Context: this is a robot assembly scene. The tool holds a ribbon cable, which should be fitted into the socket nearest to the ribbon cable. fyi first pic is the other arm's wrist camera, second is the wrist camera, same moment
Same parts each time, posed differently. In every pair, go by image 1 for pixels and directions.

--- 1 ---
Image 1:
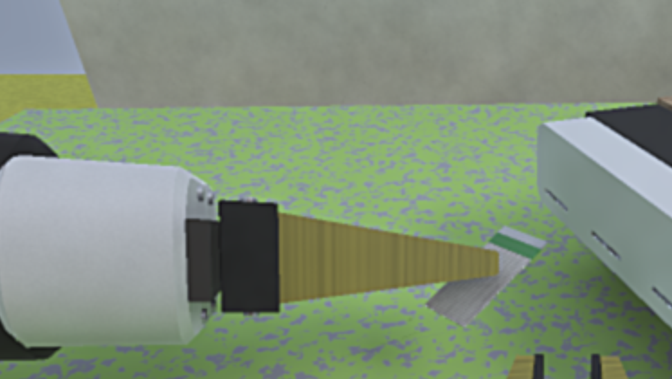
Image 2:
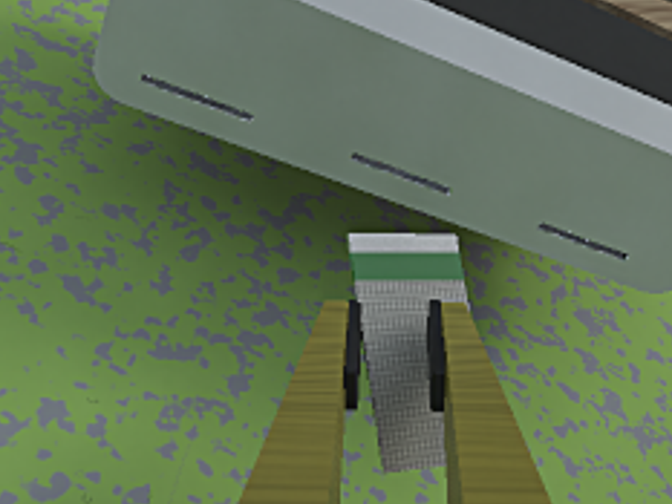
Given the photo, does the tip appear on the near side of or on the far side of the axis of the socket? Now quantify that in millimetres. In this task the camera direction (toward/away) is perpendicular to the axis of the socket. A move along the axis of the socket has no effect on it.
Near side, 0.6 mm
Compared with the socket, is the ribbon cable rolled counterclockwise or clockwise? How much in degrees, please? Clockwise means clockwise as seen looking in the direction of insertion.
0°
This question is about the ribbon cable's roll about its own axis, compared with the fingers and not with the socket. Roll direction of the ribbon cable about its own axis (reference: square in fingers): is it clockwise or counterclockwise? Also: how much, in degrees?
Clockwise, 26°
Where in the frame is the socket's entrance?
(605, 245)

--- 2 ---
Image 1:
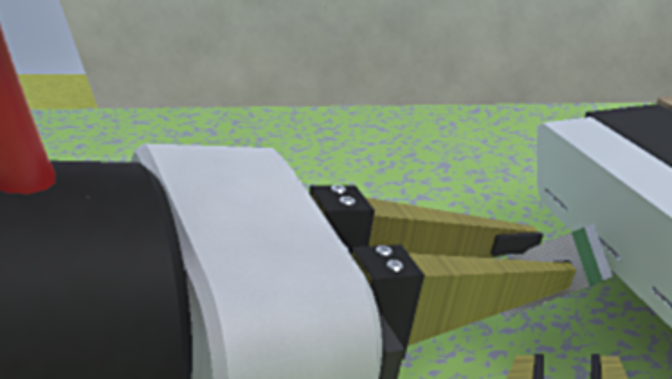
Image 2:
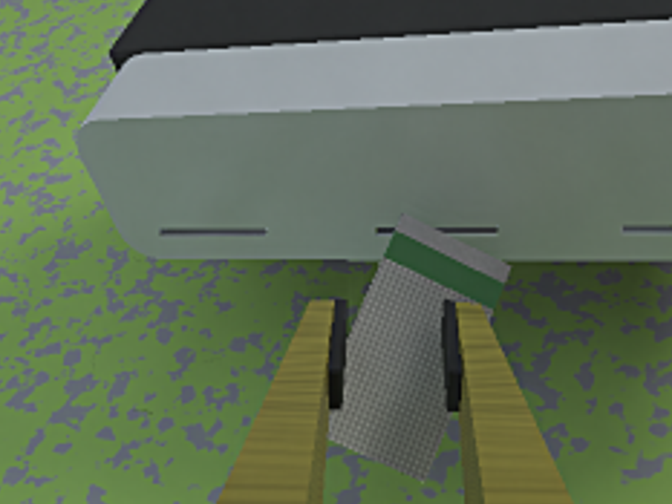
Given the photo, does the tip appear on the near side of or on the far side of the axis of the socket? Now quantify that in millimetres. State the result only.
Near side, 5.0 mm
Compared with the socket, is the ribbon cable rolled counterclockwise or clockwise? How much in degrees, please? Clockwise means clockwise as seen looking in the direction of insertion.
Clockwise, 33°
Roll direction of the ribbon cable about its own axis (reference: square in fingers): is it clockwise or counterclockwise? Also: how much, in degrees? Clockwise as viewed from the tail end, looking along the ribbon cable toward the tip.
Clockwise, 15°
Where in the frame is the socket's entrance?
(605, 245)

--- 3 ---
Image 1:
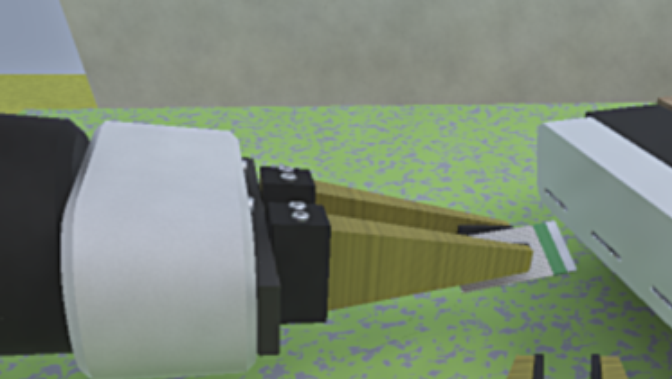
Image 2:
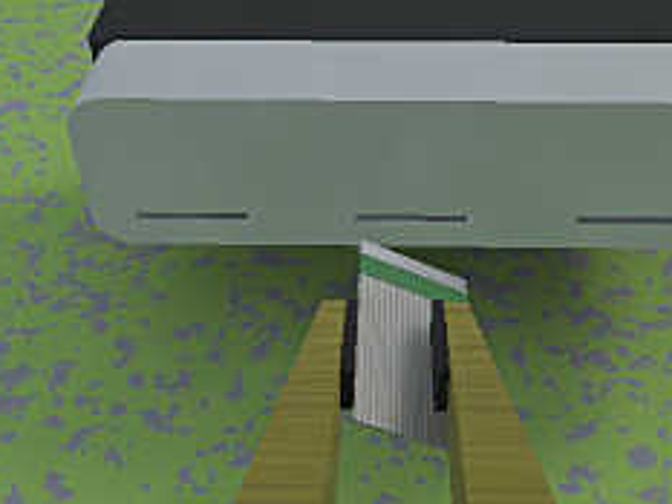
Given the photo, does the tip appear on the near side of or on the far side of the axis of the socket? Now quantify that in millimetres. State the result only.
Near side, 1.7 mm
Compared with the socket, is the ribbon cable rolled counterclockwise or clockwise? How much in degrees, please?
Clockwise, 27°
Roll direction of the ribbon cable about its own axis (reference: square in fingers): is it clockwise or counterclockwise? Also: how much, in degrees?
Clockwise, 27°
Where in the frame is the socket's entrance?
(605, 245)

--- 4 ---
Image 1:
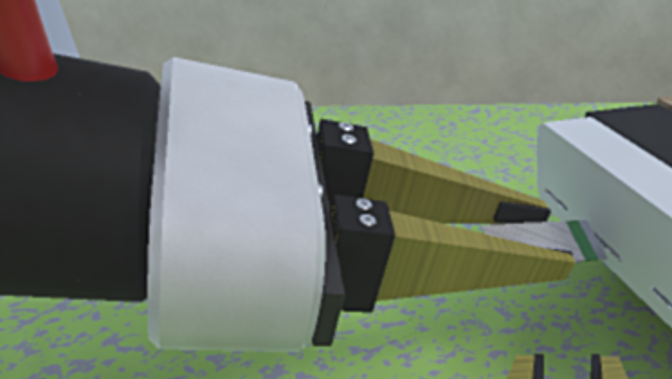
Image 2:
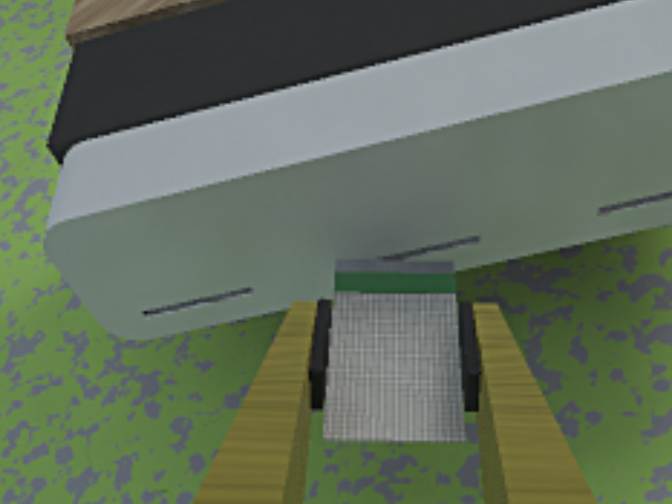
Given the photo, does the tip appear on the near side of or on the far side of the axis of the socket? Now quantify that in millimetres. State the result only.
Far side, 5.0 mm
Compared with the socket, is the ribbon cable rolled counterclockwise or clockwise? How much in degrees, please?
Clockwise, 15°
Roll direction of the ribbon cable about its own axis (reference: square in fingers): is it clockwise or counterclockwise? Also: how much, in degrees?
0°
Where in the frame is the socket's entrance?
(605, 245)

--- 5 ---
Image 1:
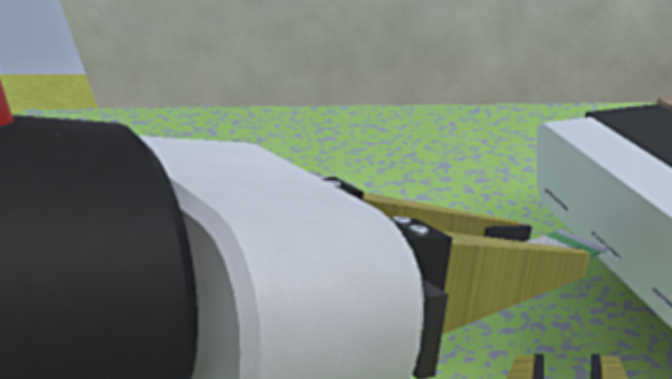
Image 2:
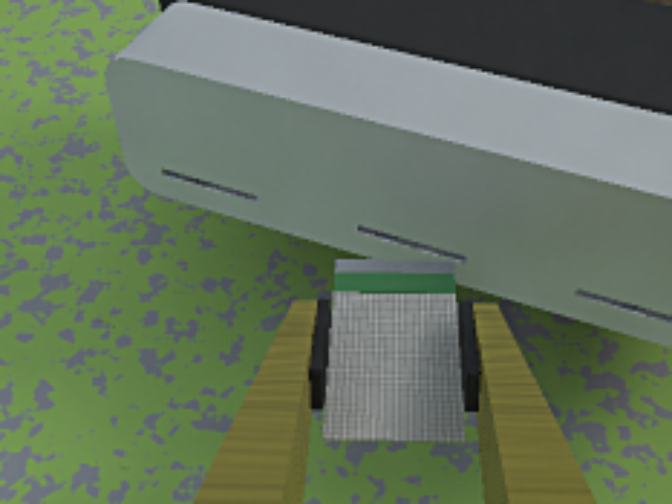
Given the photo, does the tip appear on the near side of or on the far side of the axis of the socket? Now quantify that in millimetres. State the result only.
Near side, 2.1 mm
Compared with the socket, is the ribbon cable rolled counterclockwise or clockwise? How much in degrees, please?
Counterclockwise, 2°
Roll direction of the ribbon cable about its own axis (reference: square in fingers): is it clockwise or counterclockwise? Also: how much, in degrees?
0°
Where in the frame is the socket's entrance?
(605, 245)
